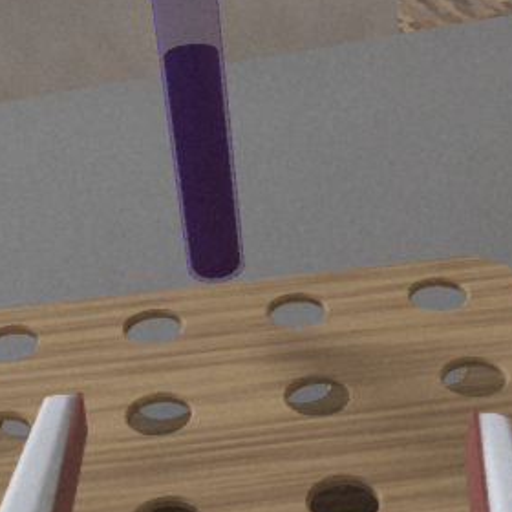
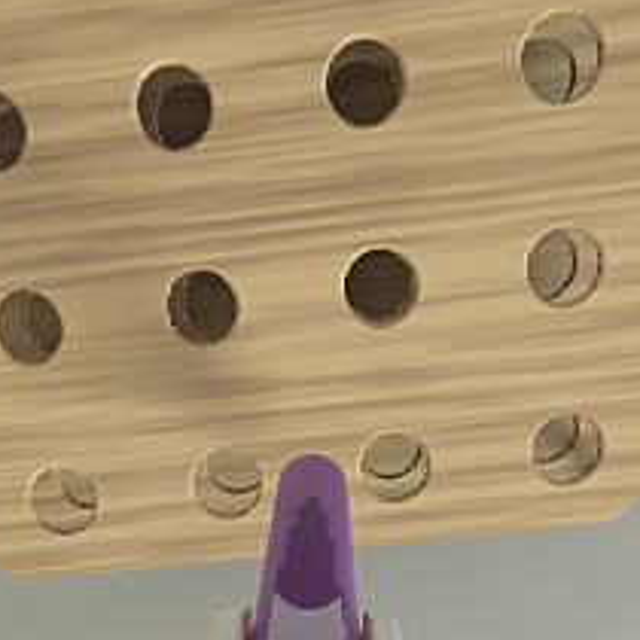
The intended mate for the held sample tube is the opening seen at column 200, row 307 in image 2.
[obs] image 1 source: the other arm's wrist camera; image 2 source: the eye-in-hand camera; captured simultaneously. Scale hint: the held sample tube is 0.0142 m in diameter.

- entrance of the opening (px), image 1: (318, 394)
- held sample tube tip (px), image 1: (216, 270)
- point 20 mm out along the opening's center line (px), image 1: (315, 322)
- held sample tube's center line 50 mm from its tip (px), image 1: (192, 71)
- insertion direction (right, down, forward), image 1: [0.06, 0.77, 0.63]
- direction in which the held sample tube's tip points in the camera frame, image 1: [0.07, 0.79, 0.61]
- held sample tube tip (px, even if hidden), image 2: (312, 487)
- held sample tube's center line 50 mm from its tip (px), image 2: (309, 565)
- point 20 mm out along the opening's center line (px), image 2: (187, 314)
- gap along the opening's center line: 14.5 mm
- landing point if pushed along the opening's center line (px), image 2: (314, 472)
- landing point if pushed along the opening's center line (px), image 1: (221, 319)
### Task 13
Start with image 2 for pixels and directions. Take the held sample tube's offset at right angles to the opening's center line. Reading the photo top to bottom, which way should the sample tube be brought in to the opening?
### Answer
Toward the top
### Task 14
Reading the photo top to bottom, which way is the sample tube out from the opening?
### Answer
Toward the bottom
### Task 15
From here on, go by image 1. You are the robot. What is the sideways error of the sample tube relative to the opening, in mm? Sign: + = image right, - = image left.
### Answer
-22.1 mm
